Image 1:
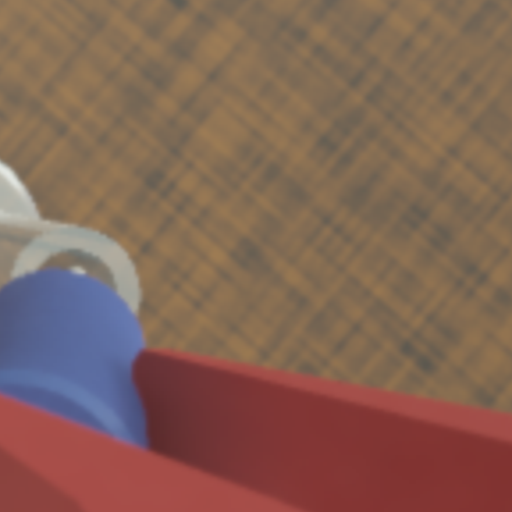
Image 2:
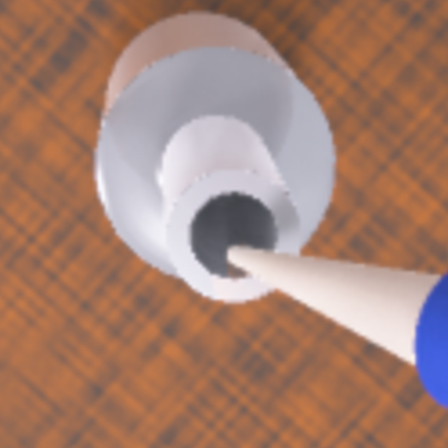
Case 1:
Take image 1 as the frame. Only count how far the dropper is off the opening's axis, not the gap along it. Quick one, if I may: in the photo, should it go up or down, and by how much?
Down, 2.4 mm

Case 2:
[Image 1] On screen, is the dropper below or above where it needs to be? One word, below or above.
above

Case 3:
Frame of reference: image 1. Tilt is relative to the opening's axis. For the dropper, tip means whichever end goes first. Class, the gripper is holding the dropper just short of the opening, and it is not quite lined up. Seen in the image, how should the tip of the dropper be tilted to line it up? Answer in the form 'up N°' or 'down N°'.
down 10°

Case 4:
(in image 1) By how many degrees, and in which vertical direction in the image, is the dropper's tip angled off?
10° up

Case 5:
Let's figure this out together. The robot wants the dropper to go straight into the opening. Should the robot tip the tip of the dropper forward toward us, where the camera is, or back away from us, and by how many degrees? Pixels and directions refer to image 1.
Forward toward us, 28 degrees.

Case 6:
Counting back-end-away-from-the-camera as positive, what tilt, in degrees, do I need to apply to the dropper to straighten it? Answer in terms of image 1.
28 degrees
